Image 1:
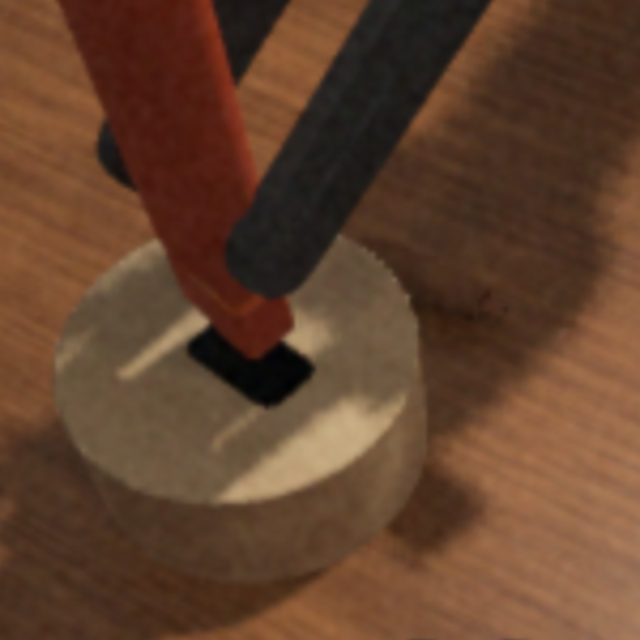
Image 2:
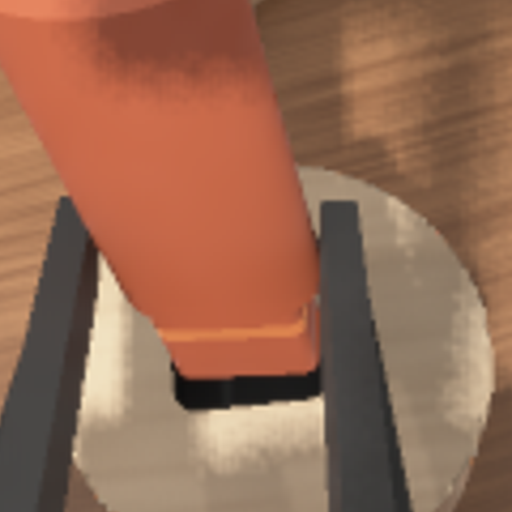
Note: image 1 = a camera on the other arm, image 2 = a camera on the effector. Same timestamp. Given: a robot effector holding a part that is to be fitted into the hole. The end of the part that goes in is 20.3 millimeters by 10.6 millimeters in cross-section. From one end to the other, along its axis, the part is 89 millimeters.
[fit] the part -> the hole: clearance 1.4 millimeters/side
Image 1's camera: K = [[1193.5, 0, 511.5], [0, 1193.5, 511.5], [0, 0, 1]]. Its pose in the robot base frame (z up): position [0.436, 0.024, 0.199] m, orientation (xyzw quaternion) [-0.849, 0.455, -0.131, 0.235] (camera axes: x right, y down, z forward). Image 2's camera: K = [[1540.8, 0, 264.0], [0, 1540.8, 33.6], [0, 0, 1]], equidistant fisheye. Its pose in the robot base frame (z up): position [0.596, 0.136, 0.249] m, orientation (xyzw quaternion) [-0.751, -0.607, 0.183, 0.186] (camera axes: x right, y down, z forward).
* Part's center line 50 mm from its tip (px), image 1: [168, 104]
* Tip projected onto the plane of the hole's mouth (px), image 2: [253, 368]
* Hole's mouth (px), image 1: [250, 358]
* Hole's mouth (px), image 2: [248, 363]
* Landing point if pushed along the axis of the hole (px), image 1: [251, 353]
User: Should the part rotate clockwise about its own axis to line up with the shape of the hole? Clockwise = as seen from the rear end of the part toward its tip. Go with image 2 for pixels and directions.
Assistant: No
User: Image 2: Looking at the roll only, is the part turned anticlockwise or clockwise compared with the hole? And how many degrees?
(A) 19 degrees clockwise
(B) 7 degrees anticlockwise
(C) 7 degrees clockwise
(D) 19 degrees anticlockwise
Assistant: C
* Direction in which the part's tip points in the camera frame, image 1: [-0.02, 0.39, 0.92]
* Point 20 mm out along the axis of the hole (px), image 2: [240, 318]
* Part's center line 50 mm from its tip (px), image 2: [176, 167]
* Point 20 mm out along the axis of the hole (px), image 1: [228, 282]
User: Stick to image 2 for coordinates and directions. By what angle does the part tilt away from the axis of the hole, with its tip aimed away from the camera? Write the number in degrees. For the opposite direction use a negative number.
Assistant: -6
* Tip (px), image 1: [238, 309]
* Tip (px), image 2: [249, 343]
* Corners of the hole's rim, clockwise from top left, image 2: [168, 329], [320, 312], [331, 397], [175, 414]
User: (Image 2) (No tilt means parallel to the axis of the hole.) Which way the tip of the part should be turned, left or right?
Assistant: It should be turned to the left.
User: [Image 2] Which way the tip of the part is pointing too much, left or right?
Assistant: It points too much to the right.
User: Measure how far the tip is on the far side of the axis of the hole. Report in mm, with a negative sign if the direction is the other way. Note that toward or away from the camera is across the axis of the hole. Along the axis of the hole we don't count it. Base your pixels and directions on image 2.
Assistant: -1
